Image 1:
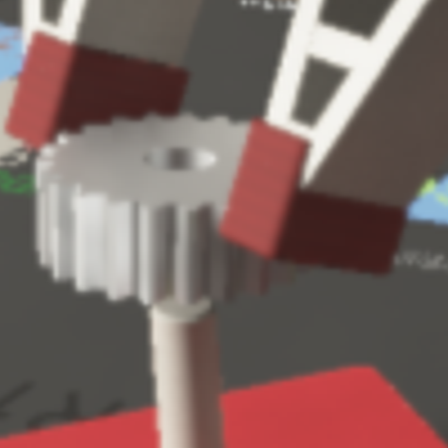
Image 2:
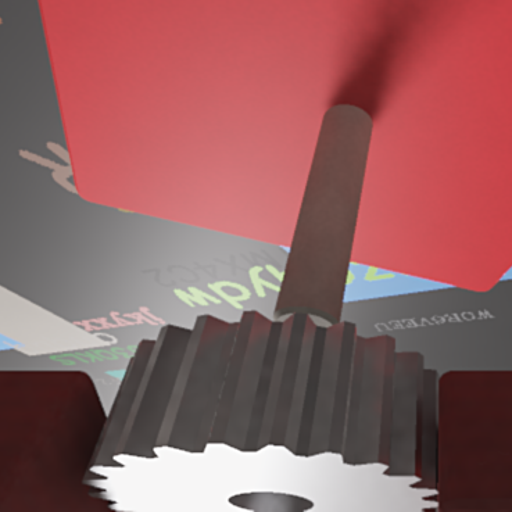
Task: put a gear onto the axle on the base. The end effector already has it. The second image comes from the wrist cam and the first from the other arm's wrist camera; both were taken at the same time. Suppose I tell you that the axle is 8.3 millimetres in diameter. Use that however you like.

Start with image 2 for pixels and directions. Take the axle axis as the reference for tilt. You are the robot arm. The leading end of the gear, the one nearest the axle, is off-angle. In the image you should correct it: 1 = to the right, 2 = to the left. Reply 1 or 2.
1
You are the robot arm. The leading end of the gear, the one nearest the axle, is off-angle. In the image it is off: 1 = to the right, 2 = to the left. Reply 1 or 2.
2
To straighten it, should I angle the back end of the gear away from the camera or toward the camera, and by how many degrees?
Away from the camera, 4 degrees
